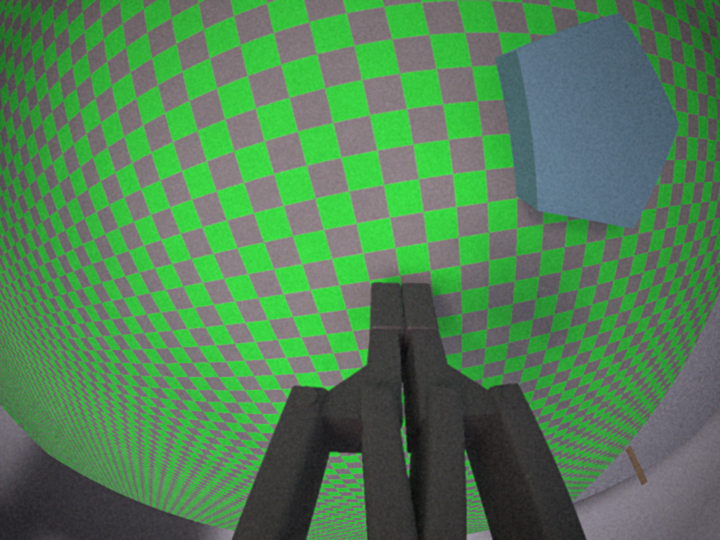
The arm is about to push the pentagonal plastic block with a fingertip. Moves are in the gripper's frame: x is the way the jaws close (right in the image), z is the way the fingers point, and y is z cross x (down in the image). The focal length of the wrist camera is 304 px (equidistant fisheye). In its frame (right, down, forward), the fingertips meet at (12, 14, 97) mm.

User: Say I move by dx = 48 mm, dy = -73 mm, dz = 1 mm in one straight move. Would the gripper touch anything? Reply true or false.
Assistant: true

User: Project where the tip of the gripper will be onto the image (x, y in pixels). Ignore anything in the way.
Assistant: (596, 99)

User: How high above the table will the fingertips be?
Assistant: 14 mm
